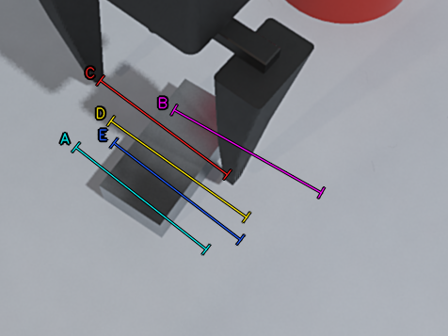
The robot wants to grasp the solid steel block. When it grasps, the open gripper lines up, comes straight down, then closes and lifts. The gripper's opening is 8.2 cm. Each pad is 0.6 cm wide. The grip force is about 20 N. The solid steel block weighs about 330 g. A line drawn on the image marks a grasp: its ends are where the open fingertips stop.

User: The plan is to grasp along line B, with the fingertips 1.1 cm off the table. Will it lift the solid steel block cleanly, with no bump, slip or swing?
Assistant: No
